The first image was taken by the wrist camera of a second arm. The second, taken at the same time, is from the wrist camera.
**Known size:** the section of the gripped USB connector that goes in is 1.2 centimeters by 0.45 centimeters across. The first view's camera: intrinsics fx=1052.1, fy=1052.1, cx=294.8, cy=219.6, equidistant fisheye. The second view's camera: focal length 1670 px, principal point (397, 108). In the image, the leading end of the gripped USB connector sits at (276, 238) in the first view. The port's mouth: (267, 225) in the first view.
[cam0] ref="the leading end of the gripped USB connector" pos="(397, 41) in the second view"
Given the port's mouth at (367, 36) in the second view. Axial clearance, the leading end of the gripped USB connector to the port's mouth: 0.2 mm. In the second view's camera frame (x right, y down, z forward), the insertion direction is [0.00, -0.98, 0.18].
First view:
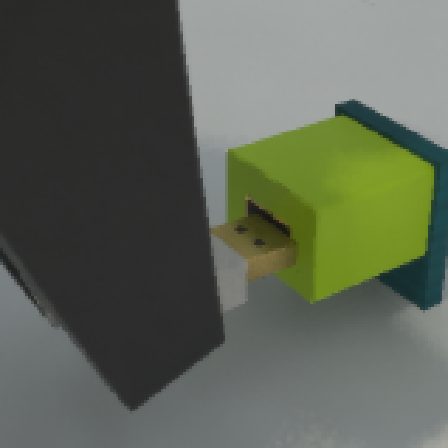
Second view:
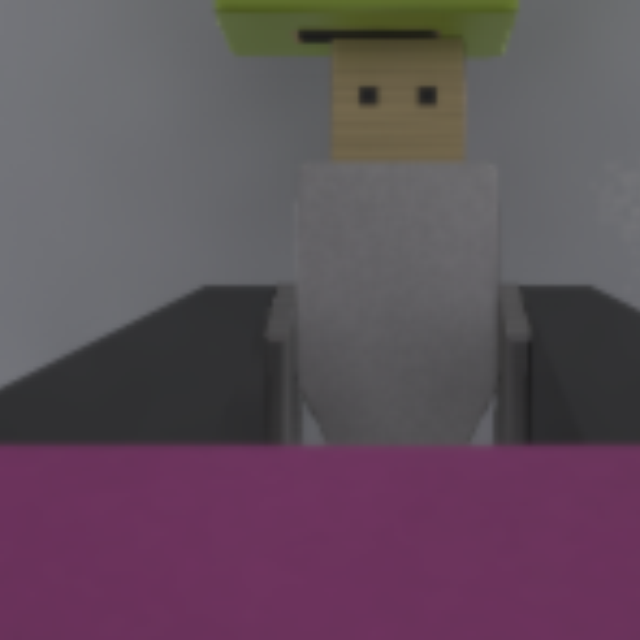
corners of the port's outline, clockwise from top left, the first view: (247, 197), (290, 228), (289, 253), (247, 222)
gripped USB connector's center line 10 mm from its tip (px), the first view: (228, 255)
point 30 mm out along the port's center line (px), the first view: (116, 280)
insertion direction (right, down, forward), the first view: [0.79, -0.29, 0.53]
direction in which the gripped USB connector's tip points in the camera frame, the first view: [0.79, -0.27, 0.54]
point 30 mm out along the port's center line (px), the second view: (366, 368)
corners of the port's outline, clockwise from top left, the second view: (296, 29), (436, 30), (434, 42), (299, 42)
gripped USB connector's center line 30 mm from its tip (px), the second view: (397, 370)
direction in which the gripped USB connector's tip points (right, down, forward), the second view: [0.00, -0.98, 0.21]
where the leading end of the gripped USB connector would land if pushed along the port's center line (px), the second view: (397, 39)
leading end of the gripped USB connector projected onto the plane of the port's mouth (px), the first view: (277, 238)
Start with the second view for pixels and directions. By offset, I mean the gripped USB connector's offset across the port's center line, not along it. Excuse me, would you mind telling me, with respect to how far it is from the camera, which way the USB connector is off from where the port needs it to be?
Too far from the camera
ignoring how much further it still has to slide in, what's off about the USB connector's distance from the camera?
it's too far
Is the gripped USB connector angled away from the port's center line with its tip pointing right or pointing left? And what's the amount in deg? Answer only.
0°
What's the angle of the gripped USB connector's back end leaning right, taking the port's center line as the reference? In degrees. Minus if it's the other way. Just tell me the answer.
0
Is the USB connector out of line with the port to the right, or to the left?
right
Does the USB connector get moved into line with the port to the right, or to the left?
left
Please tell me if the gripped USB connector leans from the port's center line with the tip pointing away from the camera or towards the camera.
away
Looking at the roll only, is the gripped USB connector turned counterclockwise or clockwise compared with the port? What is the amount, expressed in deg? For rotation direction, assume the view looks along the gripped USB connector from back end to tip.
0°
